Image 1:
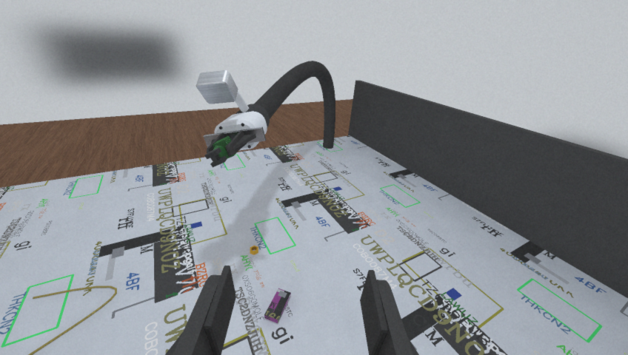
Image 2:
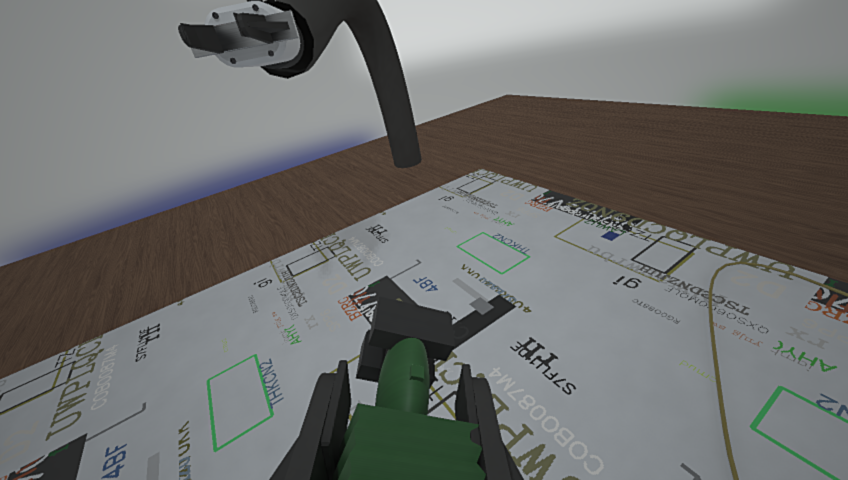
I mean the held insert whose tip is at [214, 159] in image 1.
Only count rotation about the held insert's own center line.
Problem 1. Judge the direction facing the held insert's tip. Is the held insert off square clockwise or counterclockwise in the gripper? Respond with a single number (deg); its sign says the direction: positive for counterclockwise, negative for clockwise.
15
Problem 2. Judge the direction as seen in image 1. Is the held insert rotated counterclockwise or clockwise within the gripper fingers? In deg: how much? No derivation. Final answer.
Counterclockwise, 15 degrees
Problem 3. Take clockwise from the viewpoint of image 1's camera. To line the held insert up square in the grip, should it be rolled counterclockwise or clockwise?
Clockwise
